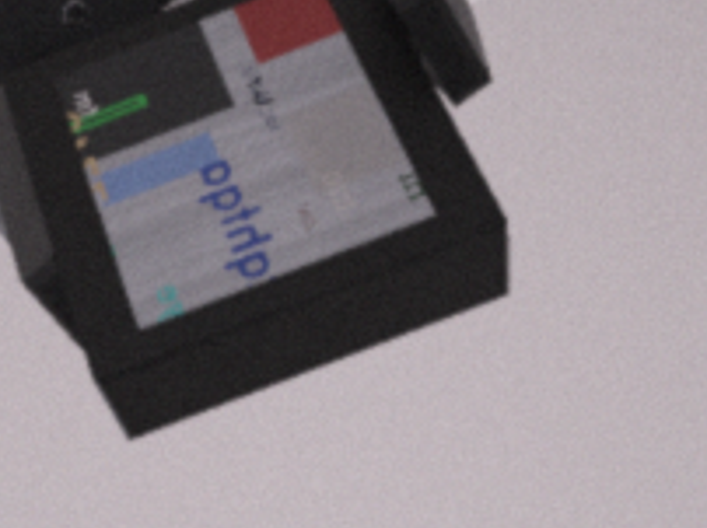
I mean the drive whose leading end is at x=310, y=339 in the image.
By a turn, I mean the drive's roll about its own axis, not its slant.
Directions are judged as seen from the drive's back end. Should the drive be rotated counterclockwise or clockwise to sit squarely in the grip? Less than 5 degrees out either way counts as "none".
Clockwise

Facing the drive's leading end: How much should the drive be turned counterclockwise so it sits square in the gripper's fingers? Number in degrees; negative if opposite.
17

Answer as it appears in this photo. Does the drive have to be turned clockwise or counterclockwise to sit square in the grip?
Counterclockwise
